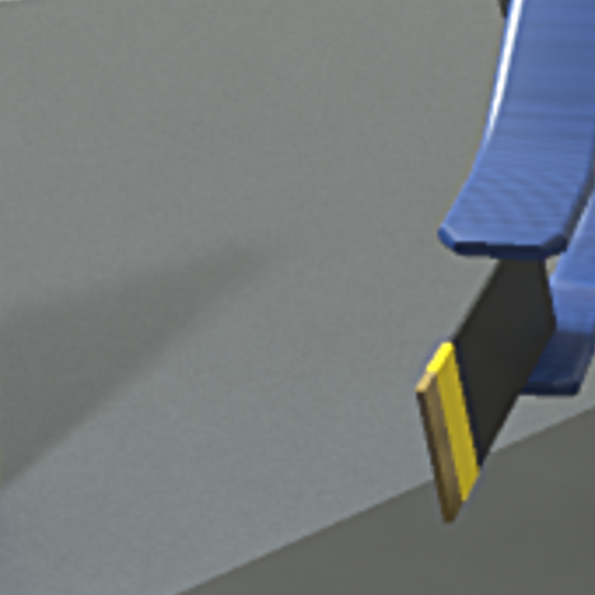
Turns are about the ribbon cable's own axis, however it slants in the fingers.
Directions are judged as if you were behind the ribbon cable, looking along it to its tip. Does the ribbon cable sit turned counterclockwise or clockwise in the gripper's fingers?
Clockwise
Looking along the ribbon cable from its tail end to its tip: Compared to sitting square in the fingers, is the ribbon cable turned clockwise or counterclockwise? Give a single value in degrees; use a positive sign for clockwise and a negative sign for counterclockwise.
6
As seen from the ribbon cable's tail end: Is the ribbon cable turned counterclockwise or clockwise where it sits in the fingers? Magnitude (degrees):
Clockwise, 6°
